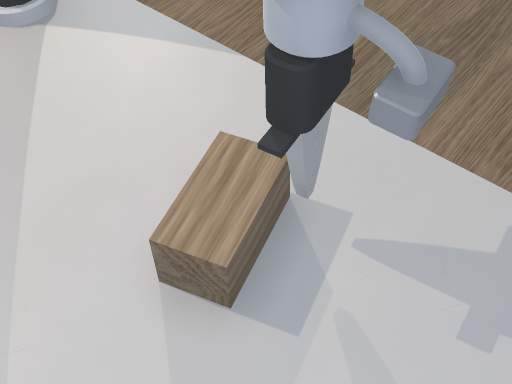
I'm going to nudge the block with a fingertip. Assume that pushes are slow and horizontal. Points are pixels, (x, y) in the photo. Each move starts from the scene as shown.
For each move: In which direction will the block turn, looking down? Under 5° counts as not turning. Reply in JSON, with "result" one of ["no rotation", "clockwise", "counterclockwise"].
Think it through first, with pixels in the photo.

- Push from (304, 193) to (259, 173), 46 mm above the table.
Center of mass: (225, 216)
Looking along the push, its line passes 39 mm right of the center of mass.
Pushing on the right turns it counterclockwise.
Answer: {"result": "counterclockwise"}

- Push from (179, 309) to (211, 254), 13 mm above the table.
Center of mass: (225, 216)
The line of the push goes through the center of mass.
That leaves almost no lever to turn it.
Answer: {"result": "no rotation"}

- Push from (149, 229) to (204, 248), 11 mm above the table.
Center of mass: (225, 216)
Looking along the push, its line passes 24 mm right of the center of mass.
Pushing on the right turns it counterclockwise.
Answer: {"result": "counterclockwise"}

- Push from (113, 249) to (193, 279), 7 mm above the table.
Center of mass: (225, 216)
Looking along the push, its line passes 51 mm right of the center of mass.
Pushing on the right turns it counterclockwise.
Answer: {"result": "counterclockwise"}

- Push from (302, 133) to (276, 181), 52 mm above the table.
Center of mass: (225, 216)
Looking along the push, its line passes 31 mm left of the center of mass.
Pushing on the left turns it clockwise.
Answer: {"result": "clockwise"}
